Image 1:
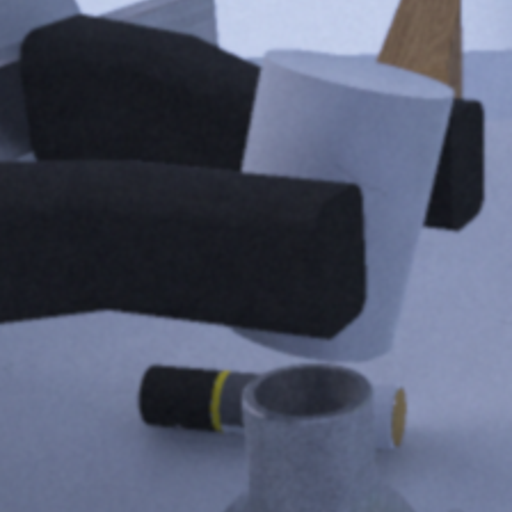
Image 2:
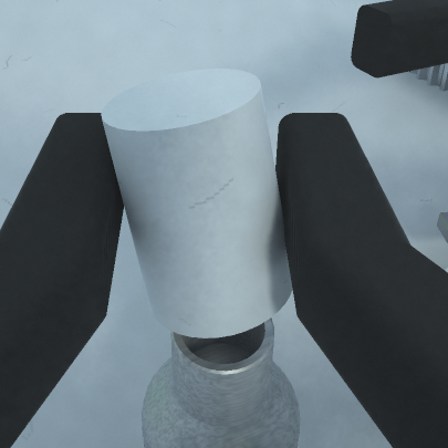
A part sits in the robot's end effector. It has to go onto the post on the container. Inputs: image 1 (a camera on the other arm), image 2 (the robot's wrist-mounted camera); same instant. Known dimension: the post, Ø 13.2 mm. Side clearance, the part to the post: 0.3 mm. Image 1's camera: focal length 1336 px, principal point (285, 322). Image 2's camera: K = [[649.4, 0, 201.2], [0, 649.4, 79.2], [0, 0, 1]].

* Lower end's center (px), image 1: (304, 326)
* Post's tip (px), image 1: (307, 390)
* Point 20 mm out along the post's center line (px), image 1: (294, 200)
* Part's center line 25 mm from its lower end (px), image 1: (358, 75)
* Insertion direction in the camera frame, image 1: [0.07, 0.91, 0.40]
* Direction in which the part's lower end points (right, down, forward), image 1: [-0.19, 0.92, 0.33]
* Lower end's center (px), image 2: (221, 288)
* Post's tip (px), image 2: (222, 327)
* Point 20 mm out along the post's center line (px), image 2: (225, 205)
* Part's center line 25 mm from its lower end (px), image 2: (181, 99)
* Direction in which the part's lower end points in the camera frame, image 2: [0.19, 0.93, 0.31]
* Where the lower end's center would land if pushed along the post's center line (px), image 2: (220, 326)
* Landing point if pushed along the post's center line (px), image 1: (308, 389)

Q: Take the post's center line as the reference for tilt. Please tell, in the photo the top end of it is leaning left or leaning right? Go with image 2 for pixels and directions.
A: left

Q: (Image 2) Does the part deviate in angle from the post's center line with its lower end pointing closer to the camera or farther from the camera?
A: Closer

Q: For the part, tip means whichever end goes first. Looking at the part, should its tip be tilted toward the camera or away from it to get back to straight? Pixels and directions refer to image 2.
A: away

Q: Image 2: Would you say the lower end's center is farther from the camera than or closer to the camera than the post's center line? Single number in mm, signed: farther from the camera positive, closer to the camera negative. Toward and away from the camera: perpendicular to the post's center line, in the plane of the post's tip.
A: 0.0

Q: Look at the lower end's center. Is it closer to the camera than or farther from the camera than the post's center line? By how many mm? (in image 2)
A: 0.0 mm

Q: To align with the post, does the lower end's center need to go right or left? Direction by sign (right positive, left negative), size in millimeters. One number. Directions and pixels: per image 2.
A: 0.3
